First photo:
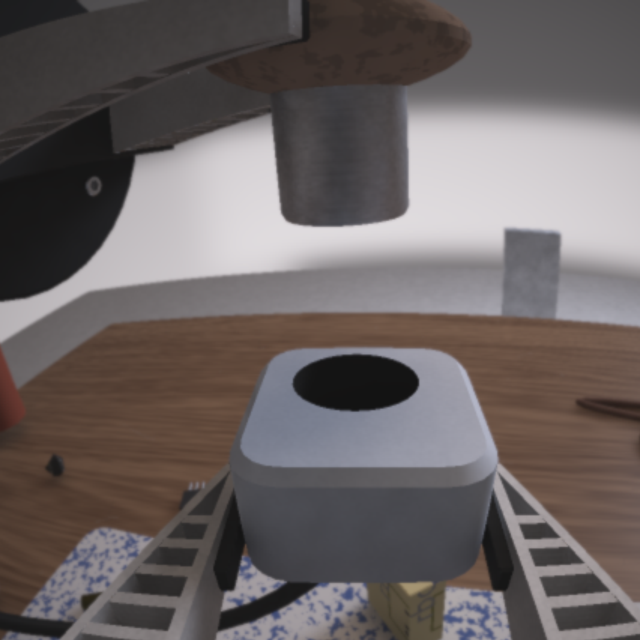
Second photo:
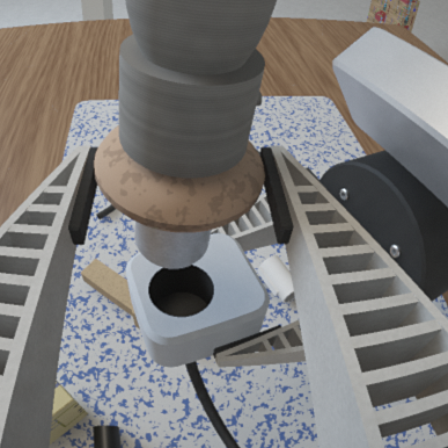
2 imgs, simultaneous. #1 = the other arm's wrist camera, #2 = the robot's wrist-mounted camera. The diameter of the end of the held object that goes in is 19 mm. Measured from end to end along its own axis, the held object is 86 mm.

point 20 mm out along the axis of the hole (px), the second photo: [180, 249]

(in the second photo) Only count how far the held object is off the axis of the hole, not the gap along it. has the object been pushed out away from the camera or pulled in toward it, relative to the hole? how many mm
pulled in toward the camera, 2.3 mm
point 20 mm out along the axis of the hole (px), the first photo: [355, 259]
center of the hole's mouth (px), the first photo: [355, 379]
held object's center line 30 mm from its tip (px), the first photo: [334, 16]
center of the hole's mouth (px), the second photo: [181, 288]
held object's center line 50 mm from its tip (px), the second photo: [192, 59]

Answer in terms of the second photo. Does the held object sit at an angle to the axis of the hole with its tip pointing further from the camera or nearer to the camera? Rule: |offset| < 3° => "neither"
neither

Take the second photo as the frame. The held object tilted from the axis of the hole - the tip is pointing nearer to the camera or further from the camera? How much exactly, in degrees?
further, 1°
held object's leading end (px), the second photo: [171, 240]
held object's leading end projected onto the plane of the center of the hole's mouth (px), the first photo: [347, 371]
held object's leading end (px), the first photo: [345, 212]

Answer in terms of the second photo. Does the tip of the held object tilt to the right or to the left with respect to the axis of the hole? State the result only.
left
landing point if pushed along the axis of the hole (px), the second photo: [173, 295]

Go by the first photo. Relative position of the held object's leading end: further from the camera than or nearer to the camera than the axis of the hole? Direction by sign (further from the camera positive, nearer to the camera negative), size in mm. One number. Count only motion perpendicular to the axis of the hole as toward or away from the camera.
3.0

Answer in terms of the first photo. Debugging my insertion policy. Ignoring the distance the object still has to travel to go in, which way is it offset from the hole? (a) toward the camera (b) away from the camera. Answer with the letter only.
b

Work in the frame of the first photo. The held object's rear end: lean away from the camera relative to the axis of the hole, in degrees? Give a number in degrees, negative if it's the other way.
-5

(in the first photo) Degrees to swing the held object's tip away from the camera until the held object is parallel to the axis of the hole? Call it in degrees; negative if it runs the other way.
-5
